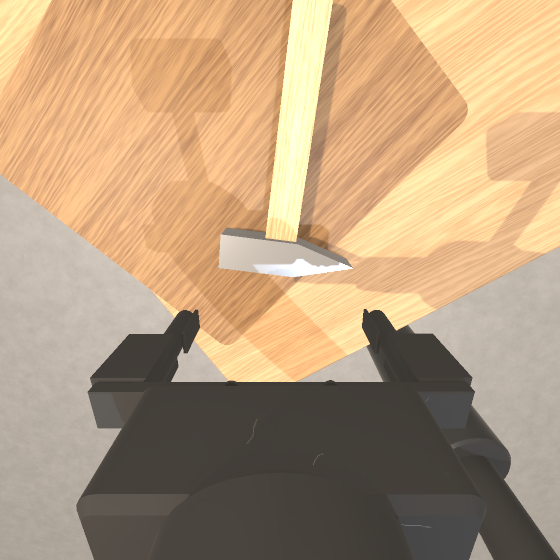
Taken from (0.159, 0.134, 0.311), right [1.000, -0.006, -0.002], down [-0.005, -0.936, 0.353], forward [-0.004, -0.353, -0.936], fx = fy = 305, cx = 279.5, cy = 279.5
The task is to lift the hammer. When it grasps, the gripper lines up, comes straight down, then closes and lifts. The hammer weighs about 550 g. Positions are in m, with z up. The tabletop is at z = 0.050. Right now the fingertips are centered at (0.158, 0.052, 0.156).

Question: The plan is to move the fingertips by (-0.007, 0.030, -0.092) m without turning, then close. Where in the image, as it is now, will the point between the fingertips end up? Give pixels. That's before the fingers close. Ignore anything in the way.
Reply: (271, 232)

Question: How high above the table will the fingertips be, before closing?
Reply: 0.014 m

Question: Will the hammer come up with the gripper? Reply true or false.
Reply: true
